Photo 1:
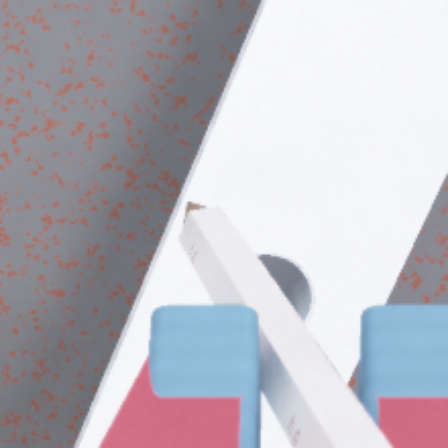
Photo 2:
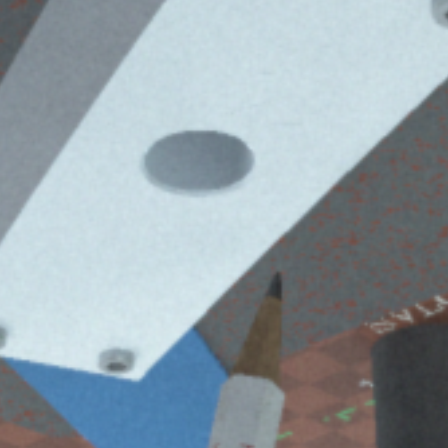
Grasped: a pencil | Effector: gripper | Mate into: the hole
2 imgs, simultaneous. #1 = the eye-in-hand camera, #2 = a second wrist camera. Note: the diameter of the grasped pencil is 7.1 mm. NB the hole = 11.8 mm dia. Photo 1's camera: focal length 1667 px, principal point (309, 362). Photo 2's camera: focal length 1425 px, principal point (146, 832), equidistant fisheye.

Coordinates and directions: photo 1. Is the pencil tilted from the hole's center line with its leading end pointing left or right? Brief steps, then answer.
Leading end at (189, 204)
50 mm back along its center line: (261, 319)
If it were straight, that would be at (153, 328)
The difference has a component of 104.9 px right
At about 10.42 px/mm, that's 104.9 / 10.42 = 10.1 mm
Its rear end leans asin(10.1 / 50) = 12° that way, so its leading end points left
Answer: Left
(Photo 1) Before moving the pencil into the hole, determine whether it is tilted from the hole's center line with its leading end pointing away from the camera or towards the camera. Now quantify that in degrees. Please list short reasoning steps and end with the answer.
Leading end at (189, 204)
50 mm back along its center line: (261, 319)
If it were straight, that would be at (153, 328)
The difference has a component of 23.5 px towards the camera
At about 9.88 px/mm, that's 23.5 / 9.88 = 2.4 mm
Its rear end leans asin(2.4 / 50) = 3° that way, so its leading end points away from the camera
Answer: 3° away
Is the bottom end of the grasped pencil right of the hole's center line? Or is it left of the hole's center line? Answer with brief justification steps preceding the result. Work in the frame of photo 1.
Leading end at (189, 204), hole at (266, 299)
Gap along the axis ≈ 5.5 mm
Pushed straight in, it lands at (192, 193)
Its miss has a component of 90.9 px left
Scale that way ≈ 7.78 px/mm
Offset = 90.9 / 7.78 = 11.7 mm
Answer: Left
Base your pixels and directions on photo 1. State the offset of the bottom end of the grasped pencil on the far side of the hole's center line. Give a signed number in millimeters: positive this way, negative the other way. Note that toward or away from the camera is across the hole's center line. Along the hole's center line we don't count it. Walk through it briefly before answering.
Photo 1: leading end at (189, 204), hole at (266, 299)
Photo 2: leading end at (277, 273), hole at (199, 164)
Let g be the gap along the axis, d the offset away from photo 1's camera, and s the offset to the right in photo 1
s ≈ -11.7 mm
In photo 1 it looks -11.0 mm out along the axis: 0.29 g + 0.95 d + 0.09 s = -11.0
In photo 2 it looks 12.9 mm out along the axis: 0.81 g - 0.57 d - 0.13 s = 12.9
Solving: g = 5.5 mm, d = -12.1 mm
Answer: -12.1
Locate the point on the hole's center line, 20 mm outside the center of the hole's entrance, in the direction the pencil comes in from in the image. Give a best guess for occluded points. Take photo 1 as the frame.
(262, 348)
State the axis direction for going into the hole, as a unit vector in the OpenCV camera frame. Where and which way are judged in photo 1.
[0.00, -0.33, 0.94]
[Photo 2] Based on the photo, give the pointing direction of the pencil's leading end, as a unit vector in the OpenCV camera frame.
[0.21, -0.97, 0.14]
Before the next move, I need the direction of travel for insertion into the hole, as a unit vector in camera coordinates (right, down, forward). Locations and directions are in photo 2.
[0.00, -0.99, 0.15]
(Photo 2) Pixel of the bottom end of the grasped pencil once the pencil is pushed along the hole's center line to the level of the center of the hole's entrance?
(276, 234)
